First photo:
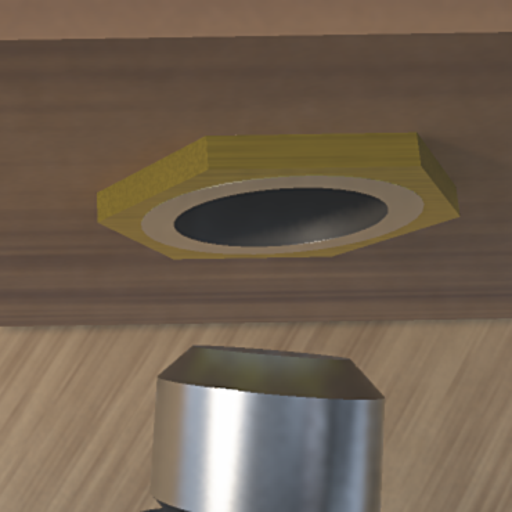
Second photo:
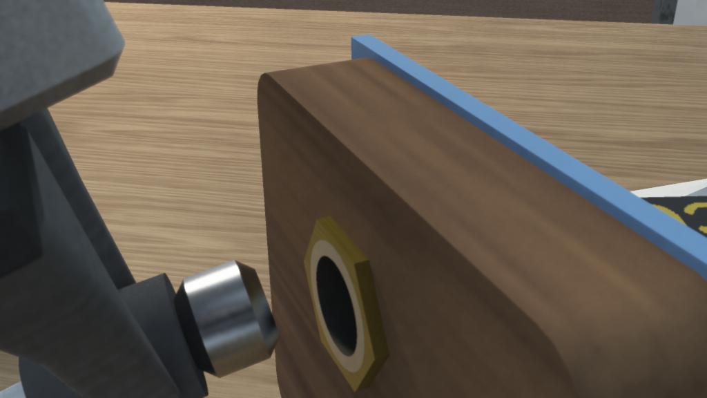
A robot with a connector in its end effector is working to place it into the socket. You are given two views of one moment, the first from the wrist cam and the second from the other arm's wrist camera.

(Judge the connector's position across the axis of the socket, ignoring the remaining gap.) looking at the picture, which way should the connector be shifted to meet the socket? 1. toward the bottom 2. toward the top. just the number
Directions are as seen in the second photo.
1
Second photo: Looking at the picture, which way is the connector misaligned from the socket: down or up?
Up
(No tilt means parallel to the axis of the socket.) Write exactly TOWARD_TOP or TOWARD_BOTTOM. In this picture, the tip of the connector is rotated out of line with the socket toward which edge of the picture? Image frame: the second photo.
TOWARD_TOP
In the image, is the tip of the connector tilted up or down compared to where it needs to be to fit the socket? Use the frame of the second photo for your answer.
up
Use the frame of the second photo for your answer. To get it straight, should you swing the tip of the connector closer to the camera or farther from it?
farther
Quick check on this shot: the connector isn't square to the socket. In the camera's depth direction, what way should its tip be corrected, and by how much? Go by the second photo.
Away from the camera, 11.5°
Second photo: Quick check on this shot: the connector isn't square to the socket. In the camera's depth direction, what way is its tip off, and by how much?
Toward the camera, 11.5°
